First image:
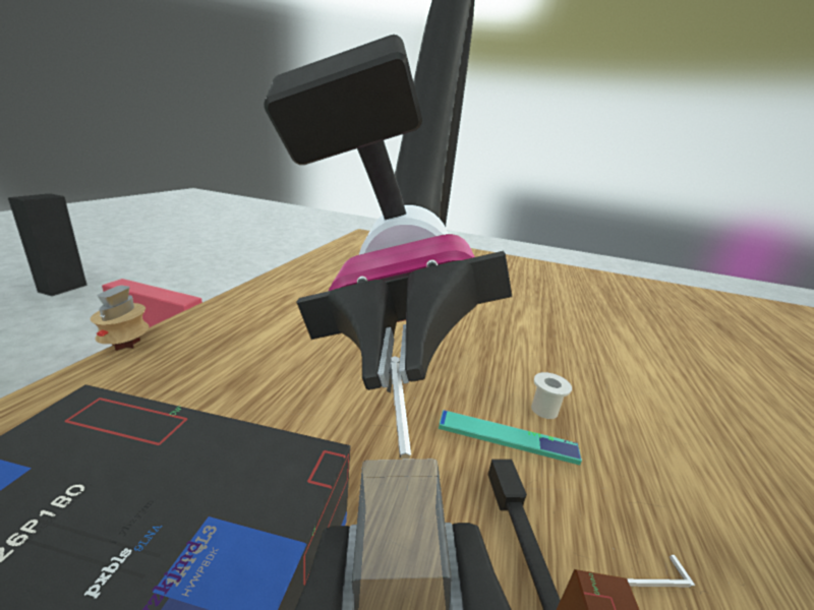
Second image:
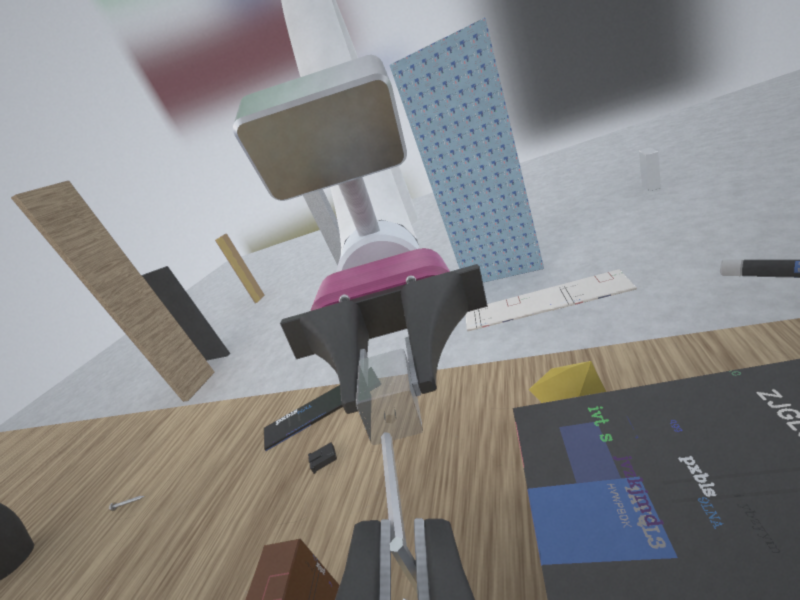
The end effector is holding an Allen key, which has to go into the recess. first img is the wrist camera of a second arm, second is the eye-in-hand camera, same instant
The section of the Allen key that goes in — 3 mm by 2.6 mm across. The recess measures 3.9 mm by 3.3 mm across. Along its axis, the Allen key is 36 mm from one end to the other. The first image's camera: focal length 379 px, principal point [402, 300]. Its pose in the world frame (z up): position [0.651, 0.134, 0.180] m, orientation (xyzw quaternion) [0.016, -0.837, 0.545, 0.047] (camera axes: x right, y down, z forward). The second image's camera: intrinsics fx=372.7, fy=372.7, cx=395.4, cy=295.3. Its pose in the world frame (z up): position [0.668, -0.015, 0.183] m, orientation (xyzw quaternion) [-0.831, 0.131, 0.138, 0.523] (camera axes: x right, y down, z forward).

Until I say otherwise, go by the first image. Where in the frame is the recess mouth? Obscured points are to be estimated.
[400, 484]
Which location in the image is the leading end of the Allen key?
[405, 456]
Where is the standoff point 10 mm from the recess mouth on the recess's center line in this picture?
[399, 449]
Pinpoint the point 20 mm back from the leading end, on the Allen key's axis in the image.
[398, 396]
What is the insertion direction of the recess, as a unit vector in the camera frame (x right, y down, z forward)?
[0.02, 0.46, -0.89]
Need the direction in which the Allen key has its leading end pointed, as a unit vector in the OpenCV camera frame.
[0.09, 0.53, -0.84]
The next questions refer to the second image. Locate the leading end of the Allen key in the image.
[386, 436]
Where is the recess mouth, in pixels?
[390, 418]
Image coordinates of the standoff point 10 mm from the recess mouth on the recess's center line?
[391, 443]
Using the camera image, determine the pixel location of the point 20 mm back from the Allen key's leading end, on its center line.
[392, 490]
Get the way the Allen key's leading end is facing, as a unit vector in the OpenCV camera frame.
[-0.10, -0.27, 0.96]
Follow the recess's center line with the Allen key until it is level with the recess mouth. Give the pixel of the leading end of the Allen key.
[385, 418]
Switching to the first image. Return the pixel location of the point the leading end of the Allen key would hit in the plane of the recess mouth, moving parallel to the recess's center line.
[406, 482]
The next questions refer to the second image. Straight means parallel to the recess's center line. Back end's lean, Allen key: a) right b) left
a
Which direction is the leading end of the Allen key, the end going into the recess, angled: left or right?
left
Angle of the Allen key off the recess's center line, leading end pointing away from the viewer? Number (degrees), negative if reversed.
+6
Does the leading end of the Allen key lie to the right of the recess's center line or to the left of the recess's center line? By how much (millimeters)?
left, 1.4 mm
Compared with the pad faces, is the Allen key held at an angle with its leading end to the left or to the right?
left
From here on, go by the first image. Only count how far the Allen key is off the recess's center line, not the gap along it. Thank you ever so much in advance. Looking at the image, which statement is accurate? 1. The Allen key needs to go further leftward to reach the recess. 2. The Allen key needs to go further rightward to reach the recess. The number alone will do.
1
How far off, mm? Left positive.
-1.3 mm
